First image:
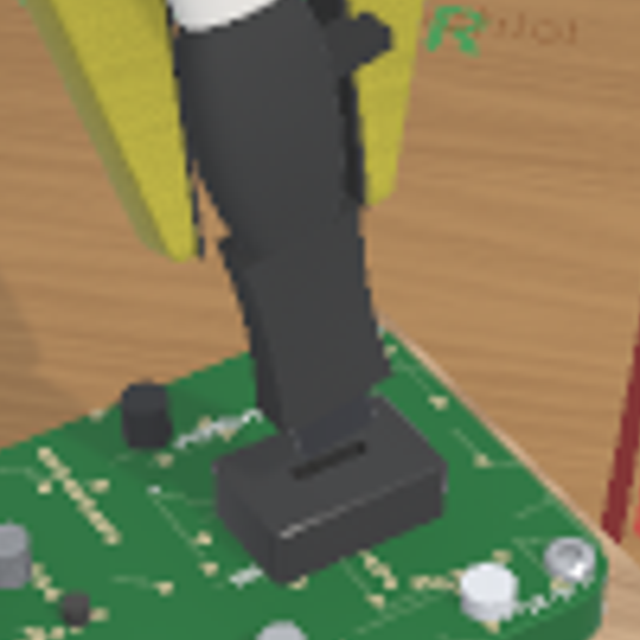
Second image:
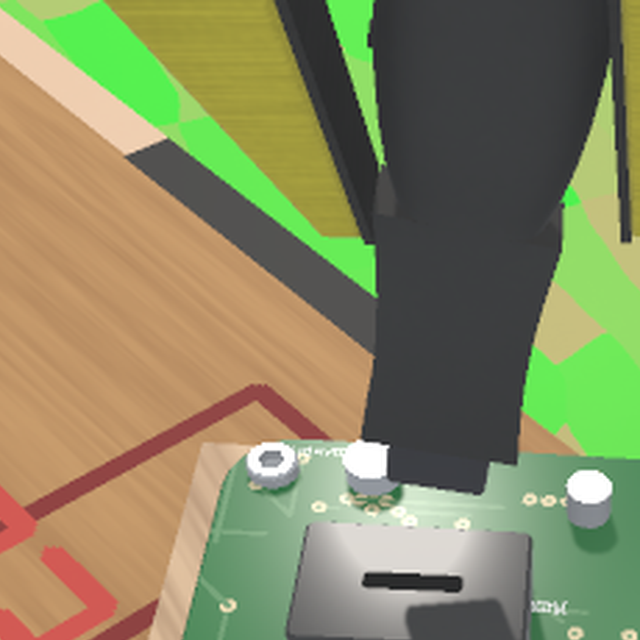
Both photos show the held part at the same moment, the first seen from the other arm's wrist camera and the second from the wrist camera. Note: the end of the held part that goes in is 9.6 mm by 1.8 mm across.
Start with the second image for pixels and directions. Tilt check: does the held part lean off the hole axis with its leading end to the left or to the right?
left

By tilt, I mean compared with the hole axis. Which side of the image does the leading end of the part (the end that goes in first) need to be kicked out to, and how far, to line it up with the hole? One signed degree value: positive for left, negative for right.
-9°

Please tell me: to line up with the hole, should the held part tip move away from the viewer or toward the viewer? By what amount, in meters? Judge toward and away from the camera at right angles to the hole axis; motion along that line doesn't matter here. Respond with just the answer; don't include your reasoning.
toward, 0.0049 m

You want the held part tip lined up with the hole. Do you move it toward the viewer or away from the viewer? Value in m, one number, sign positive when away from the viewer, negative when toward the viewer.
-0.0049

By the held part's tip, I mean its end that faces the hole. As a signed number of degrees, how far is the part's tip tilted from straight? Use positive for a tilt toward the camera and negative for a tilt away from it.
-3°

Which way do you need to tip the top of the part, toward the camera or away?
away

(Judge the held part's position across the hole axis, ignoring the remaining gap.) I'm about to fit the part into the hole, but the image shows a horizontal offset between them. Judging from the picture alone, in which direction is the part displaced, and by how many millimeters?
Right, 3.3 mm.

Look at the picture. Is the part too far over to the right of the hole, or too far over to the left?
right

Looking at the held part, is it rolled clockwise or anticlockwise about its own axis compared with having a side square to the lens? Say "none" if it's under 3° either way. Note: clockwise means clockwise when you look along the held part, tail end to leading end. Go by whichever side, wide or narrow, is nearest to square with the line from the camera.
none

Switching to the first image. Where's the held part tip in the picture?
(336, 437)

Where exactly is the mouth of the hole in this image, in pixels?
(329, 460)

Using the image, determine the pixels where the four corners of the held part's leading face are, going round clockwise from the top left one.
(298, 452), (366, 413), (374, 421), (306, 461)

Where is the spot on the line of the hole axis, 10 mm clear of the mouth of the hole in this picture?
(328, 394)

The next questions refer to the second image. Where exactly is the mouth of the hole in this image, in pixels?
(413, 581)

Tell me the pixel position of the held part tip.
(435, 482)

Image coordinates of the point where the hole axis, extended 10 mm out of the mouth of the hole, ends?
(404, 514)

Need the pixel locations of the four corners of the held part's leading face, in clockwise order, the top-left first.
(388, 468), (483, 483), (482, 496), (387, 481)

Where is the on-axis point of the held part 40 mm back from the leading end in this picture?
(484, 107)

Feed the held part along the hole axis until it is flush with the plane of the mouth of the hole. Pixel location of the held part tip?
(441, 542)

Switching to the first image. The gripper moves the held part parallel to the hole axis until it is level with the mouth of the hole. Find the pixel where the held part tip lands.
(337, 495)
